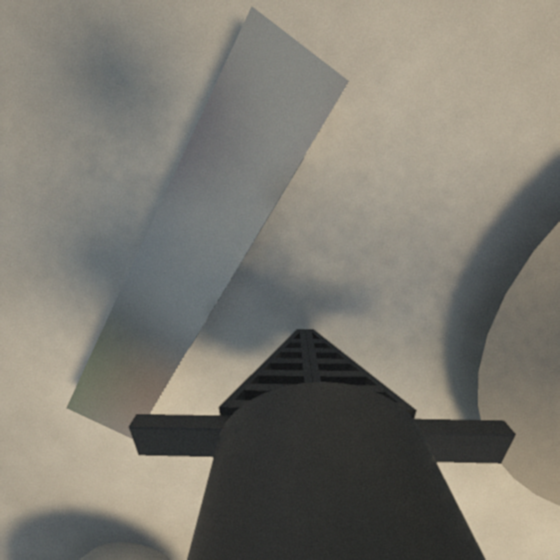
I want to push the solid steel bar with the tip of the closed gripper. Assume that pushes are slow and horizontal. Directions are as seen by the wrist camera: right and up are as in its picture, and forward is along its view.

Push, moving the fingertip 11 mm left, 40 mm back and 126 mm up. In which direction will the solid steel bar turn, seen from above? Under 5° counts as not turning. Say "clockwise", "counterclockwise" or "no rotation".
counterclockwise
